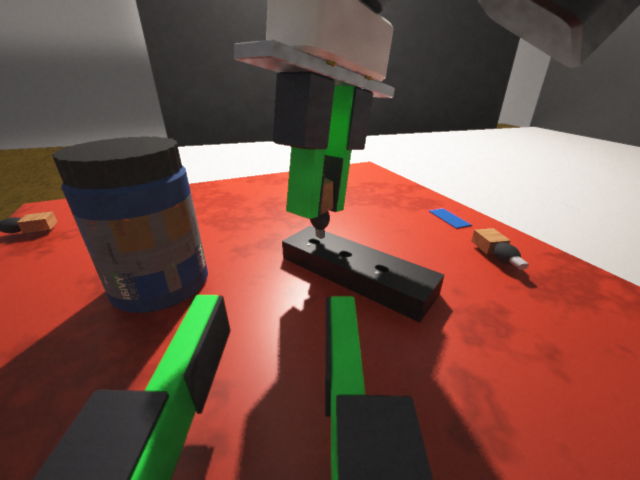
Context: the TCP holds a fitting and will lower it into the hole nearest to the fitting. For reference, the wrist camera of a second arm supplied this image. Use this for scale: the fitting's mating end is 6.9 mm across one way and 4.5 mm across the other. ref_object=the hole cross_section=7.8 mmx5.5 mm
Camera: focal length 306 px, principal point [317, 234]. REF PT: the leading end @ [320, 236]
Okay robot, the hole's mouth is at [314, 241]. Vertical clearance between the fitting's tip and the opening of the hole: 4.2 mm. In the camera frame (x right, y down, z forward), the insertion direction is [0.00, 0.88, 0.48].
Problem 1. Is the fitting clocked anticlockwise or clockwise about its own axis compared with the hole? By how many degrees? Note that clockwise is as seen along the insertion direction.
Can't tell exactly from this view: probably between 49° clockwise and 5° clockwise. I'd look again from closer, or from another side.

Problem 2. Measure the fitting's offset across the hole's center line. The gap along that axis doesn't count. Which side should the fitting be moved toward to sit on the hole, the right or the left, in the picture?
left

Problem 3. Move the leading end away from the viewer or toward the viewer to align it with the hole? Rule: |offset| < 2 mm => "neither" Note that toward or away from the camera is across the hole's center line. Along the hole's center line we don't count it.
neither

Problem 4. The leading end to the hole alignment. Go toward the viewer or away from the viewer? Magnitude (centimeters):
0.0 cm

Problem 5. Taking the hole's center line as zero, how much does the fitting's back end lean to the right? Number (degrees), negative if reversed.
-2

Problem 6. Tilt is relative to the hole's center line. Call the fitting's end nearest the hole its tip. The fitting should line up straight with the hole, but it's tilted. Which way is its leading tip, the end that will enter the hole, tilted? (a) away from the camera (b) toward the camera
a

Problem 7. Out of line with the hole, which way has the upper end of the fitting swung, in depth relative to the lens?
Toward the lens

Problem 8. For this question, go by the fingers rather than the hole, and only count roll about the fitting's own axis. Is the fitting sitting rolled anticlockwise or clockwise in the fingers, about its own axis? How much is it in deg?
Unclear from this view: probably between 15° clockwise and 29° anticlockwise. I'd look again from closer, or from another side.
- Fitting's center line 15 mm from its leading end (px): [319, 216]
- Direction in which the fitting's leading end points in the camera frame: [0.03, 0.79, 0.61]
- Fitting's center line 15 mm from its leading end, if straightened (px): [320, 215]
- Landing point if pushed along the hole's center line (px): [320, 241]
